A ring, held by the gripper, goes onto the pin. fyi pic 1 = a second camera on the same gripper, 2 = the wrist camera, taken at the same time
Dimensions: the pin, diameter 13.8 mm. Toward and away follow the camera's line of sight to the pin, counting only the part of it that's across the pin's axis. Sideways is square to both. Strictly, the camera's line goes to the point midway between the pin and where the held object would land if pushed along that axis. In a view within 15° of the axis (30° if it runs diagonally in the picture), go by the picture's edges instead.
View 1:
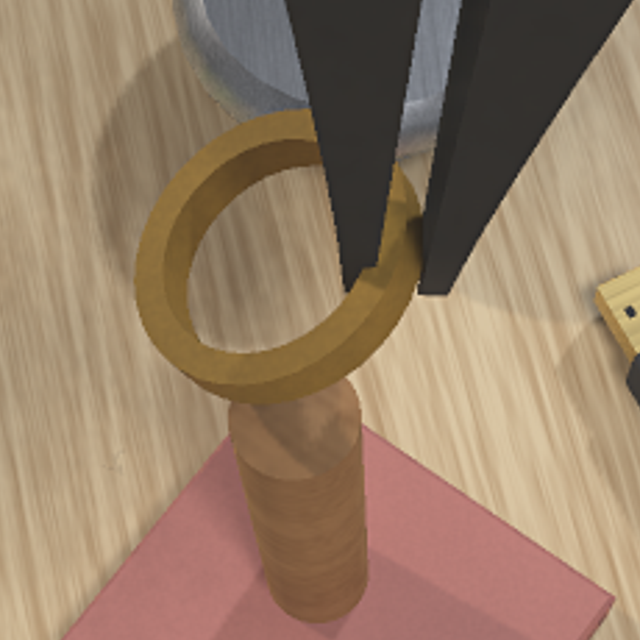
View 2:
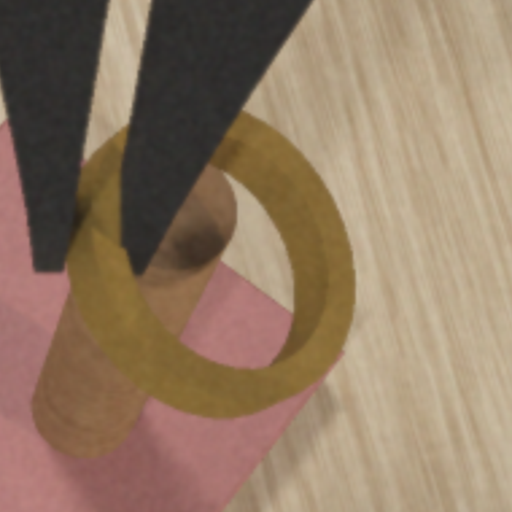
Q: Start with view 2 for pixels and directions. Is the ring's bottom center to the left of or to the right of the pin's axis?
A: Right
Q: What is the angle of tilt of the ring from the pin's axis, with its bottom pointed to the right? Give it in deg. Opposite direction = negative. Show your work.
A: Bottom at [196, 270]
10 mm back along its center line: [260, 229]
If it were straight, that would be at [221, 219]
The difference has a component of 39.7 px to the right
At about 11.36 px/mm, that's 39.7 / 11.36 = 3.5 mm
Its tail end leans asin(3.5 / 10) = 20° that way, so its bottom points to the left
So: -20
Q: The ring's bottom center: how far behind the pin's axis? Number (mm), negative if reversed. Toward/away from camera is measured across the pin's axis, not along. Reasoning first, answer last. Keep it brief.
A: View 2: bottom at [196, 270], pin at [170, 207]
View 1: bottom at [287, 268], pin at [294, 416]
Let g be the gap along the axis, d the offset away from view 2's camera, and s the offset to the right in view 2
s ≈ 4.9 mm
In view 2 it looks -4.3 mm out along the axis: 0.5 g + 0.86 d - 0.02 s = -4.3
In view 1 it looks 14.4 mm out along the axis: 0.38 g - 0.78 d + 0.49 s = 14.4
Solving: g = 9.8 mm, d = -10.6 mm
So: -10.6
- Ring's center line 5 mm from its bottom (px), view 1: [265, 245]
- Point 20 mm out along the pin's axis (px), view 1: [282, 332]
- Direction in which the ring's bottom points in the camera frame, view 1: [0.43, 0.27, 0.86]
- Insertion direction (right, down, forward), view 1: [0.07, 0.27, 0.96]
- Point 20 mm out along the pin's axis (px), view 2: [216, 100]
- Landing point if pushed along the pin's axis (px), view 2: [174, 314]
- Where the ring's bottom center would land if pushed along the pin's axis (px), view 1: [293, 313]
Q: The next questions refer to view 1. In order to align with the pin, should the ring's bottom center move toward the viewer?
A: Yes
